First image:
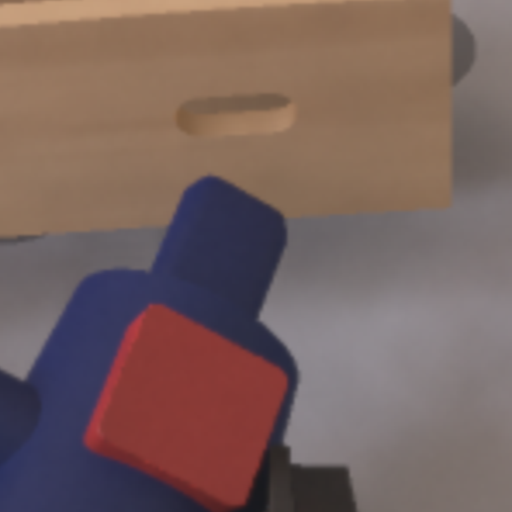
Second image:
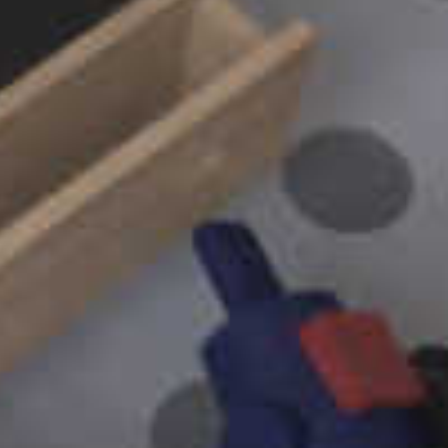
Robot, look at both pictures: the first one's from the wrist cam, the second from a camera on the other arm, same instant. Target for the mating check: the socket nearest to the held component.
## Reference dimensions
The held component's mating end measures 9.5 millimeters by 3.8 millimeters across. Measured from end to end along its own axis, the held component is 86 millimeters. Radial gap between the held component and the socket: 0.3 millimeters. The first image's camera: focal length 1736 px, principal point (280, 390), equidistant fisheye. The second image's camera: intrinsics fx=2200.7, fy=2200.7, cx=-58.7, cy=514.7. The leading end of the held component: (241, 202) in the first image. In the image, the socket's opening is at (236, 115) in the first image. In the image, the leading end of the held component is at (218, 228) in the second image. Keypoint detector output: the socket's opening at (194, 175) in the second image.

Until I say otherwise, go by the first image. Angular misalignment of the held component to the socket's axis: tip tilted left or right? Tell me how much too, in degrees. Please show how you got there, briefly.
Tip at (241, 202)
20 mm back along its center line: (160, 403)
If it were straight, that would be at (243, 394)
The difference has a component of 83.5 px left
At about 13.32 px/mm, that's 83.5 / 13.32 = 6.3 mm
Its rear end leans asin(6.3 / 20) = 18° that way, so its tip points right
=> 18° right
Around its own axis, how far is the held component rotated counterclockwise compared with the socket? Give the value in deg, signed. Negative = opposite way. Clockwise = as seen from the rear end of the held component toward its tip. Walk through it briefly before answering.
Across its tip, its midline runs from (200, 179) to (282, 225)
Matched to the socket, that would run from (196, 194) to (287, 211)
So it's rolled about 32° clockwise
=> -32
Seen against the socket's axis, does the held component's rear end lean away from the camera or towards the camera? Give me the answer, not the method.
Away
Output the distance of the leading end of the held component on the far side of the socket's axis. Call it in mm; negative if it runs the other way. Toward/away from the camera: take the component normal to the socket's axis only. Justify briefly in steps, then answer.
The first image: tip at (241, 202), socket at (236, 115)
The second image: tip at (218, 228), socket at (194, 175)
Let g be the gap along the axis, d the offset away from the first image's camera, and s the offset to the right in the first image
s ≈ 0.4 mm
In the first image it looks 7.1 mm out along the axis: 0.68 g + 0.74 d = 7.1
In the second image it looks 6.1 mm out along the axis: 0.93 g + 0.29 d + 0.22 s = 6.1
Solving: g = 4.9 mm, d = 5.1 mm
=> 5.1
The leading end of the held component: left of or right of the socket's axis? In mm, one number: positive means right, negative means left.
0.4
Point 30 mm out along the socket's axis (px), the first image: (238, 406)
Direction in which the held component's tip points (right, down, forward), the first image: [0.29, -0.82, 0.50]
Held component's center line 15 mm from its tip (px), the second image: (273, 336)
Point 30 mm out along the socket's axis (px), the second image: (385, 343)
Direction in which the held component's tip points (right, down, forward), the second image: [-0.38, -0.86, 0.34]
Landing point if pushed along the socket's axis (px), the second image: (188, 202)
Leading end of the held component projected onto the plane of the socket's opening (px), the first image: (241, 161)
